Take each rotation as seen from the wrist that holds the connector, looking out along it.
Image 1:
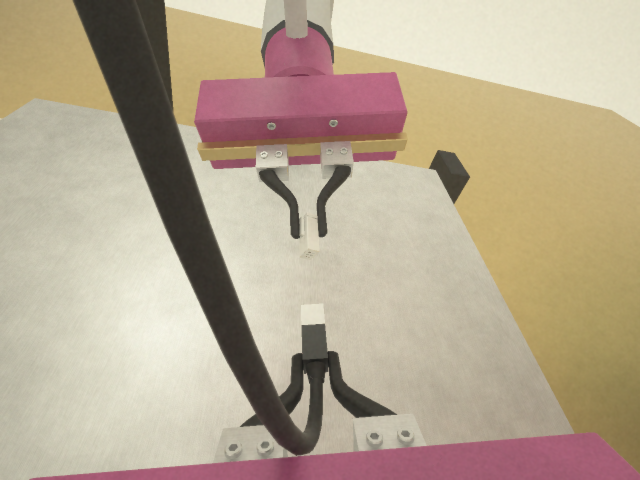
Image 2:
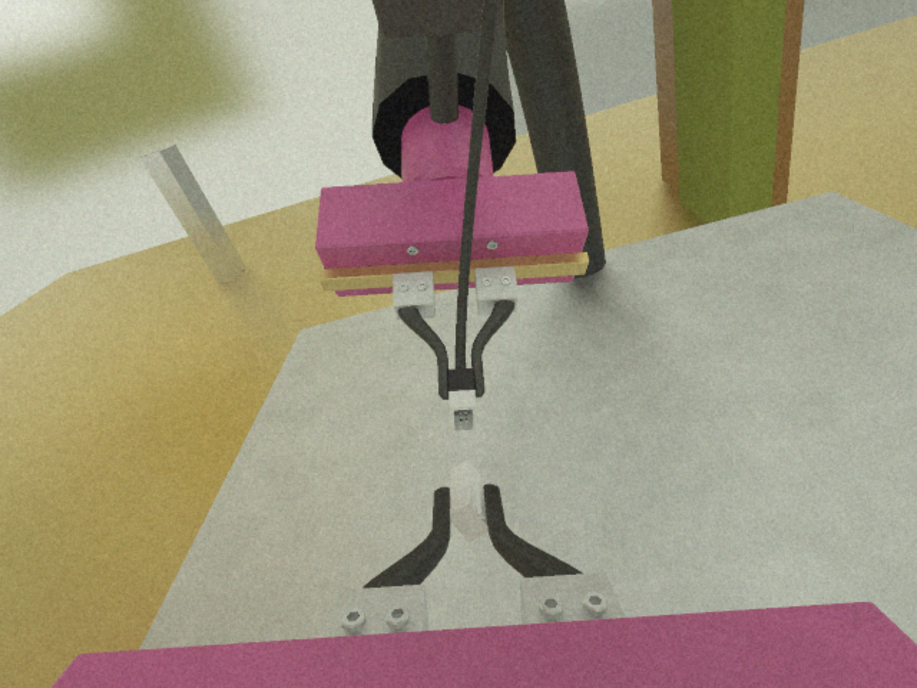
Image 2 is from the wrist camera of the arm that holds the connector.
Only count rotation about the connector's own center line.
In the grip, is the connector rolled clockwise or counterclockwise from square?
counterclockwise
